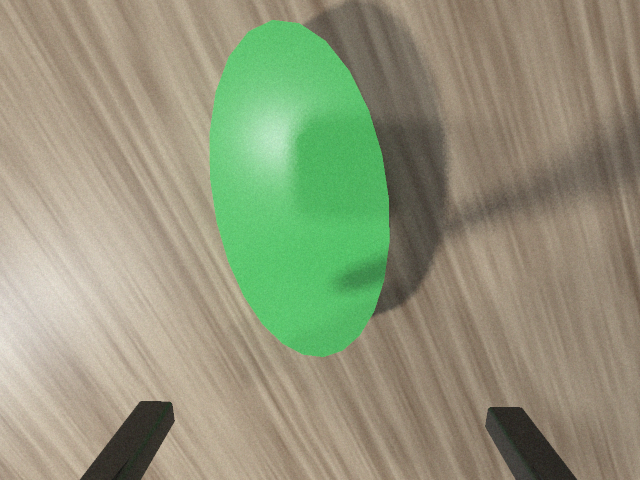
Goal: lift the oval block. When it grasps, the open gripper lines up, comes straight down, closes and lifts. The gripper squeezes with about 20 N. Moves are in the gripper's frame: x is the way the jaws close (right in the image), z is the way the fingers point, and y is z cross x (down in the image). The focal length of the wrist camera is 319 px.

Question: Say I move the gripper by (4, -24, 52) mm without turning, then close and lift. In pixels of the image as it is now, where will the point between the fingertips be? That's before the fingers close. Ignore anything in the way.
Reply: (337, 275)

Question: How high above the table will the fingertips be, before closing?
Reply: 7 mm

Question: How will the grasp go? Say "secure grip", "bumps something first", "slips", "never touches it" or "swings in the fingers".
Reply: secure grip

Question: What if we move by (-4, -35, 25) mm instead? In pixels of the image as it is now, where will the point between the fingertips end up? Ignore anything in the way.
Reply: (316, 271)

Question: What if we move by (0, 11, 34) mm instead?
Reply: (328, 371)

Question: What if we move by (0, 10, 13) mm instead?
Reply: (328, 408)

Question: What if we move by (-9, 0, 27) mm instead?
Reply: (304, 357)

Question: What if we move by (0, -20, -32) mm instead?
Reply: (327, 456)

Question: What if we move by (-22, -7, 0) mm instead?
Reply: (254, 391)

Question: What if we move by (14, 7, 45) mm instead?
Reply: (360, 347)
